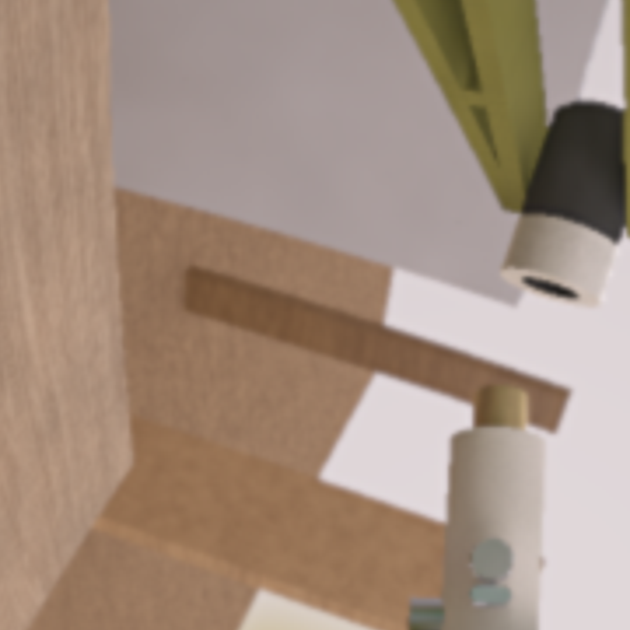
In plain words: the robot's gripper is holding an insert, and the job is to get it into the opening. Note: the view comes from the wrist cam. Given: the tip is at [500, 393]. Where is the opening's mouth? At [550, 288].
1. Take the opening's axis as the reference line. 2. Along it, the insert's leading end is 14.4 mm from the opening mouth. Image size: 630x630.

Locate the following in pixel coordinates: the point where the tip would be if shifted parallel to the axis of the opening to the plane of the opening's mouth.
[535, 284]
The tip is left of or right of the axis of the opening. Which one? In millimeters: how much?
Left, 1.9 mm
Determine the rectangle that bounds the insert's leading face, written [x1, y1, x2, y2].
[473, 384, 527, 401]
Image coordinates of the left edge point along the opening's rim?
[521, 279]
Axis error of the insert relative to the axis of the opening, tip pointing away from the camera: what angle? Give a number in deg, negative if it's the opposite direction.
13
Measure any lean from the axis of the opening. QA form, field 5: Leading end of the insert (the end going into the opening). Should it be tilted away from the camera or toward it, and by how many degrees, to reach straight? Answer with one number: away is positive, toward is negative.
-13°
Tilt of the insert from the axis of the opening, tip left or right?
Left
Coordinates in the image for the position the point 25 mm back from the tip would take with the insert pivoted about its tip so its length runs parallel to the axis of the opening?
[439, 587]
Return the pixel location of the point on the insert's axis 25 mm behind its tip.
[490, 594]
